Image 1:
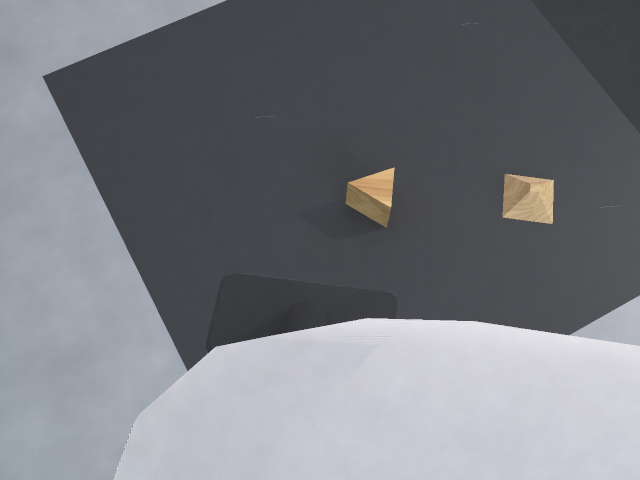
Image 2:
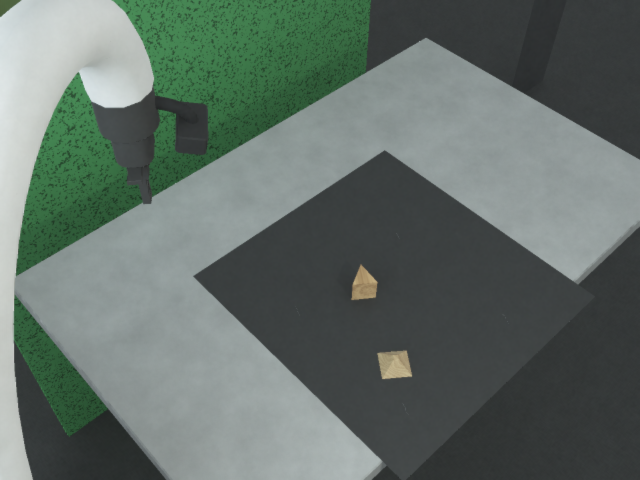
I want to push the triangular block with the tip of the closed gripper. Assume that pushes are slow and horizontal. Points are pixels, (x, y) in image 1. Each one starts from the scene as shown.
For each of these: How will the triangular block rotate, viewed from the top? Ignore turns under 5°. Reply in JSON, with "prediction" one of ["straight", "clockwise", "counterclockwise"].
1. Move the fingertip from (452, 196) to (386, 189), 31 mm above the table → {"prediction": "straight"}
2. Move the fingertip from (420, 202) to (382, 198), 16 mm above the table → {"prediction": "straight"}
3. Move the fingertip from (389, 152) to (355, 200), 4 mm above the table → {"prediction": "counterclockwise"}
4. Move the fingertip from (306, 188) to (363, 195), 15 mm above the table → {"prediction": "straight"}
